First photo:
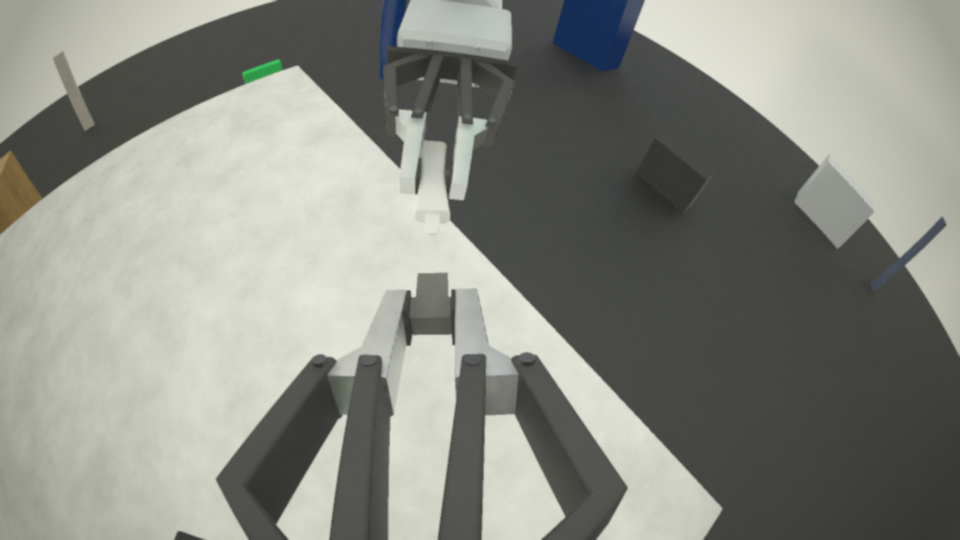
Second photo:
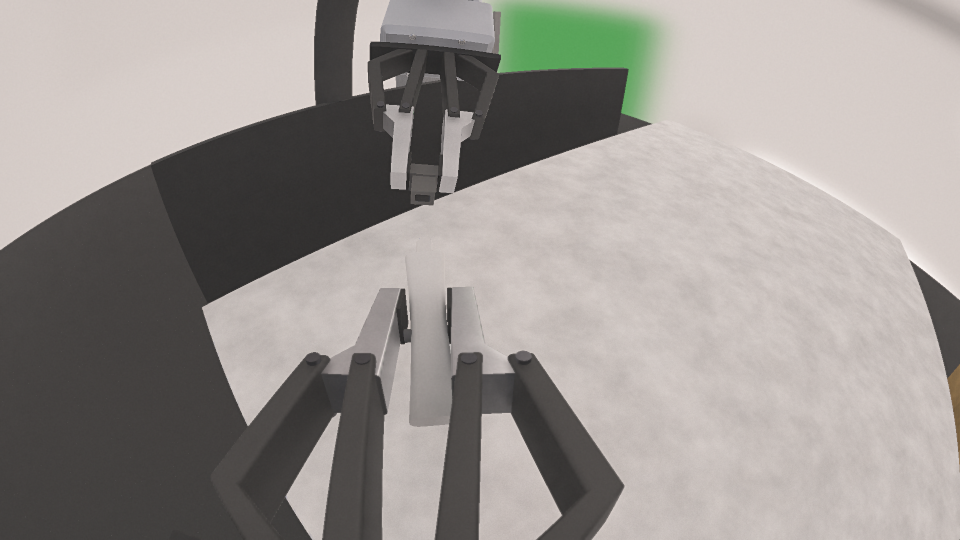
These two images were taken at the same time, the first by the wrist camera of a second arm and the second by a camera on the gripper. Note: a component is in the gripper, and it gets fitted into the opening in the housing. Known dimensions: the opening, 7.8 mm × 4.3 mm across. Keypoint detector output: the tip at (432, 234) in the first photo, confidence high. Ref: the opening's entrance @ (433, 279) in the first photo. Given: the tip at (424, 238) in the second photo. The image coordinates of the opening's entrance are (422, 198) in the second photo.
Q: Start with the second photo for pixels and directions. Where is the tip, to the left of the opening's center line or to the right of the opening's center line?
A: right

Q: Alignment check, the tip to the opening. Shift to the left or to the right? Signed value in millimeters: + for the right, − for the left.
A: -2

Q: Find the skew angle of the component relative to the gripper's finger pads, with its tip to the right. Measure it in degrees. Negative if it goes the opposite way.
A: -5

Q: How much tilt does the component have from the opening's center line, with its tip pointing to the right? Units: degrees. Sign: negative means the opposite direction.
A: -3

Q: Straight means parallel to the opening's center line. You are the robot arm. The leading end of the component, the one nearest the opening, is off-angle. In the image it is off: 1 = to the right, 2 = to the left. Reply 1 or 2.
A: 2

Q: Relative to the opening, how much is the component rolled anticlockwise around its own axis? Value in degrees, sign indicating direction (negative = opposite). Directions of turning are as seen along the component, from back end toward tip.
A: 9

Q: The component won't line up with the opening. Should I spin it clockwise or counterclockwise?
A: Spin it 9° clockwise.

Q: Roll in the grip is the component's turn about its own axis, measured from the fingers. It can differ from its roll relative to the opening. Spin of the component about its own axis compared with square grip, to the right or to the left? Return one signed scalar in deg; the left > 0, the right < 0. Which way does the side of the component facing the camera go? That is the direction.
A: 0

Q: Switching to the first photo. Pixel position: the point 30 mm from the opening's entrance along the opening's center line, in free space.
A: (435, 232)

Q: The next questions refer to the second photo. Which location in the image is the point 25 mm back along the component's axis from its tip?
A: (426, 279)

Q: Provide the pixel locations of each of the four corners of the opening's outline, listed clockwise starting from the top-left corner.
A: (415, 194), (430, 195), (429, 202), (414, 201)

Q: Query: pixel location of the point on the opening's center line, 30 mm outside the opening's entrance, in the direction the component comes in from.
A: (420, 238)

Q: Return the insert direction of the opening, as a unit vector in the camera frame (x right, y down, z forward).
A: [-0.09, -0.74, 0.67]

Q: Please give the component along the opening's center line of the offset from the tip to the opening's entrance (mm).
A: 29 mm

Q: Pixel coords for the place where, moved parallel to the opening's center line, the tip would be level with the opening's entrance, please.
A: (425, 199)

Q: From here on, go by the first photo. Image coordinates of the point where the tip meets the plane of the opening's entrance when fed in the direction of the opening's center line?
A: (429, 280)

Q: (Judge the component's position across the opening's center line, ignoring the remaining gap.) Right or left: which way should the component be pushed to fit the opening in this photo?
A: It should be pushed to the right.

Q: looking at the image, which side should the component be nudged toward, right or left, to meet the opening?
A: right

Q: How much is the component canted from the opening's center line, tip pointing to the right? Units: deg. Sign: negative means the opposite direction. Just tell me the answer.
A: 3

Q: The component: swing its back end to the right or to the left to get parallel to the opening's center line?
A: right
